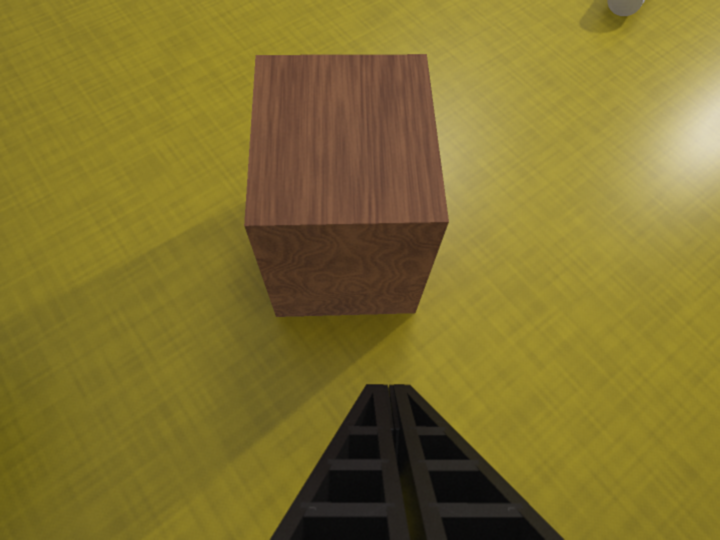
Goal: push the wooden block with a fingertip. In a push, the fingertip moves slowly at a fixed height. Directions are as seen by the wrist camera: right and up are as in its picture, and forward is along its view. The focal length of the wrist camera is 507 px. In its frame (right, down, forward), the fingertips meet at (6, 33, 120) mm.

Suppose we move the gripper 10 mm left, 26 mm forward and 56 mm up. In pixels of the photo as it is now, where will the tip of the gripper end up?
(349, 192)

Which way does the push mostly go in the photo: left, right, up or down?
up

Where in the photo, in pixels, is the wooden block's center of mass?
(344, 198)

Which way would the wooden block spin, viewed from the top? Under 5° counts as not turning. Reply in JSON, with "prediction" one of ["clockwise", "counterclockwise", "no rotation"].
{"prediction": "no rotation"}

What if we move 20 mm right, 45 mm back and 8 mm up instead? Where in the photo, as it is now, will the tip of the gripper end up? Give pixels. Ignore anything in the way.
(536, 438)

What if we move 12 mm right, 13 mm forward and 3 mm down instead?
(429, 409)

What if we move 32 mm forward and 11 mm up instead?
(381, 343)

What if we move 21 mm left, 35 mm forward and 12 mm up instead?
(313, 339)

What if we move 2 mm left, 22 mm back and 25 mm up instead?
(384, 312)

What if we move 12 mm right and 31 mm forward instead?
(423, 381)

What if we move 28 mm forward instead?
(381, 383)
